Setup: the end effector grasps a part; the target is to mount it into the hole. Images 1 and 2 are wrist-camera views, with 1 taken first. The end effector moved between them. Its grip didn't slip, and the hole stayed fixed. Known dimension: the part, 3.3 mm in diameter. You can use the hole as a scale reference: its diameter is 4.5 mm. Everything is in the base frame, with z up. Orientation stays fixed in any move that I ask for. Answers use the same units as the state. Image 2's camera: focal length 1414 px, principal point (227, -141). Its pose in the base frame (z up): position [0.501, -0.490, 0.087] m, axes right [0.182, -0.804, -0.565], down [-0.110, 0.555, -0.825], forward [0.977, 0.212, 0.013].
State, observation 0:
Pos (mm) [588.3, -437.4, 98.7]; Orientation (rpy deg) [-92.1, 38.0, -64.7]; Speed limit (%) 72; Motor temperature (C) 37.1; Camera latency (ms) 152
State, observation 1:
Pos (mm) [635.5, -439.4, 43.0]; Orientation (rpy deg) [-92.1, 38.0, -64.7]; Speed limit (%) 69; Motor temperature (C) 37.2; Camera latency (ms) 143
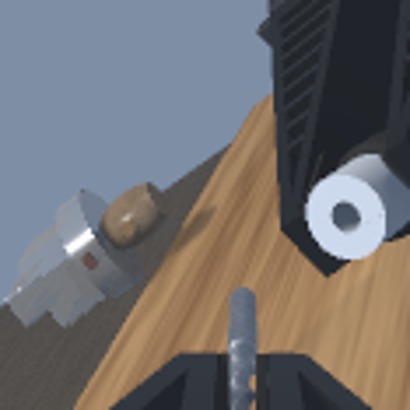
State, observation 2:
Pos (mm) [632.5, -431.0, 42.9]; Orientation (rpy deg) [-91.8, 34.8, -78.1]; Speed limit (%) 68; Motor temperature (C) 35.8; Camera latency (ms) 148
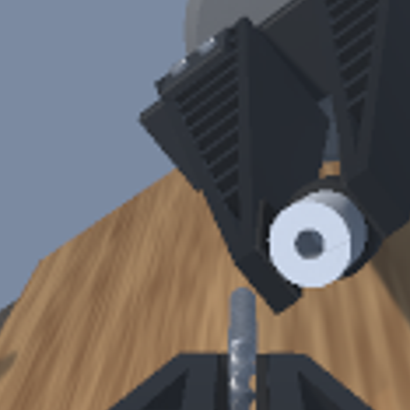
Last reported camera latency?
148 ms
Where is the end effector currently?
[632.5, -431.0, 42.9]
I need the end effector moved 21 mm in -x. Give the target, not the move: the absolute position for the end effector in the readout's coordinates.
[611.5, -431.0, 42.9]
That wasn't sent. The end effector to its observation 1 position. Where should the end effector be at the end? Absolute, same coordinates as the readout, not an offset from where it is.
[635.5, -439.4, 43.0]
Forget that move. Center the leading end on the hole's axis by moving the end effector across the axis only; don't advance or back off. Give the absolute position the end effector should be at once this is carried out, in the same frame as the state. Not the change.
[632.9, -434.3, 43.7]
